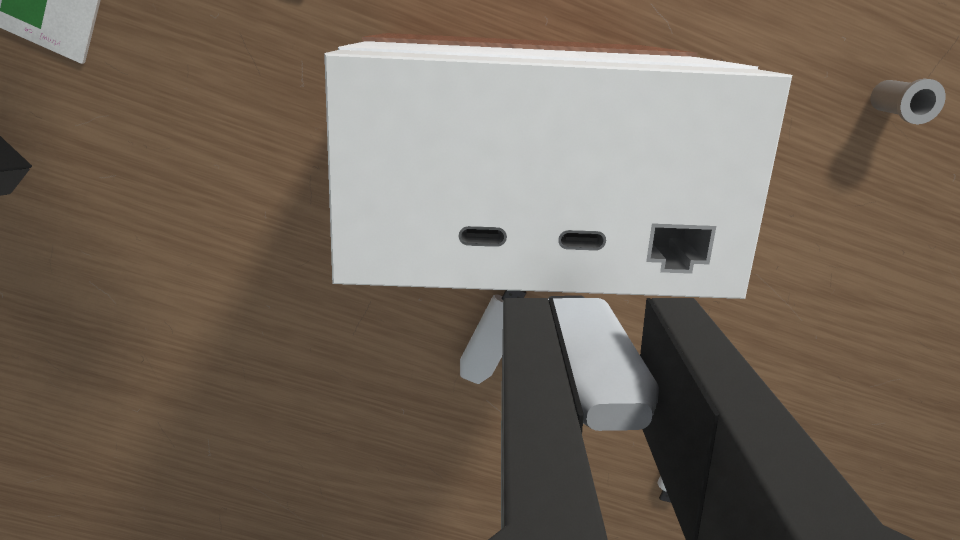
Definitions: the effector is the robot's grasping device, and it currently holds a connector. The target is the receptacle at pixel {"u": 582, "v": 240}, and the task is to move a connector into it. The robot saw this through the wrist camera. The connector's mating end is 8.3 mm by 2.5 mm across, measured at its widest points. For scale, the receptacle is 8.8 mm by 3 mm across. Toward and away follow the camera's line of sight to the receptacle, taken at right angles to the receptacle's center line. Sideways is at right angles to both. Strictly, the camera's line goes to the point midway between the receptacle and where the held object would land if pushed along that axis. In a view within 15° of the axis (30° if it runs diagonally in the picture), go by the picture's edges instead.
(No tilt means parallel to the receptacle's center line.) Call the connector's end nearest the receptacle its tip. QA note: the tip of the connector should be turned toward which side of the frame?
Right

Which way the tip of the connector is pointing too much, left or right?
It points too much to the left.

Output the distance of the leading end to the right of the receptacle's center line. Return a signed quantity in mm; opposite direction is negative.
-8.2

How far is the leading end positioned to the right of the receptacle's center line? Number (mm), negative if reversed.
-8.2

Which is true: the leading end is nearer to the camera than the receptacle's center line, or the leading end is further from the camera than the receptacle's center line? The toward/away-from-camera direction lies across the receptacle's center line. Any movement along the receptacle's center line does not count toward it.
further

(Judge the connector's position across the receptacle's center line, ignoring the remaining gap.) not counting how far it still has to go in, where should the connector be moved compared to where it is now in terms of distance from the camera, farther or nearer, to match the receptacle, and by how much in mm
nearer, 10.3 mm

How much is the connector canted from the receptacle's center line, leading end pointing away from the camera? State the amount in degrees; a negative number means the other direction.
+2

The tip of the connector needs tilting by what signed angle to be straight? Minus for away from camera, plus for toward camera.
+2°

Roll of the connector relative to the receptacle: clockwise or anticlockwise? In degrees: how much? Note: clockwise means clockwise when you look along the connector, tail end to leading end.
anticlockwise, 3°
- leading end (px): [566, 300]
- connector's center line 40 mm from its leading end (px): [609, 395]
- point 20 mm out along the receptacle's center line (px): [601, 275]
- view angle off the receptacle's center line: 21°
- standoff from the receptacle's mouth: 2.2 mm
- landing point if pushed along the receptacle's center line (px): [564, 296]
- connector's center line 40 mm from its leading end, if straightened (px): [603, 404]
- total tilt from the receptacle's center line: 2°
